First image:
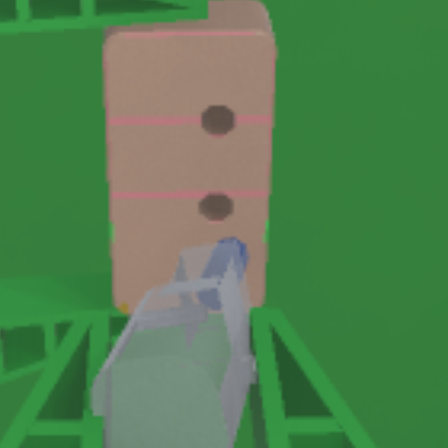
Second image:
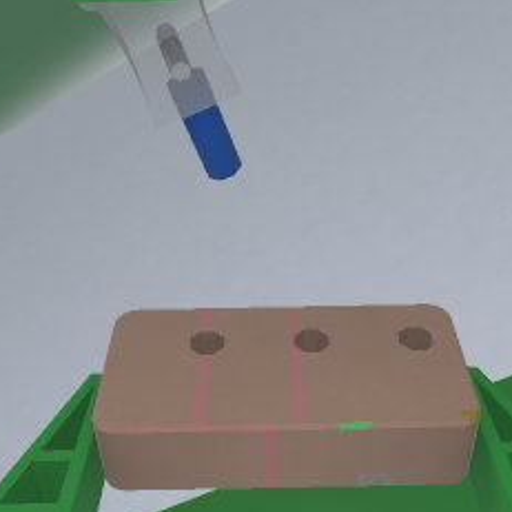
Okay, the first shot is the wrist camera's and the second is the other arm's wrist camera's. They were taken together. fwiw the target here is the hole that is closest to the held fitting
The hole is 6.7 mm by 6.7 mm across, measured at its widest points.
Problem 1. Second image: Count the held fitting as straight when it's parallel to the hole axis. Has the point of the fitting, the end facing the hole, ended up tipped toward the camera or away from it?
Away from it
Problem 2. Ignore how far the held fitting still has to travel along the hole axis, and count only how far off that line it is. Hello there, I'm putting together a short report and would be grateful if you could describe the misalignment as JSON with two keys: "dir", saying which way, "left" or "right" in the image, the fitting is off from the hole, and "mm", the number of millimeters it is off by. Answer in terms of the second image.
{"dir": "right", "mm": 5.3}
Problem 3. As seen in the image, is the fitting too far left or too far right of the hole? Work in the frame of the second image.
Too far right
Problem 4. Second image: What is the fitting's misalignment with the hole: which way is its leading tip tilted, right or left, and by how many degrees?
Right, 16 degrees
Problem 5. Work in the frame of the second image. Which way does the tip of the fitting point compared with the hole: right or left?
Right
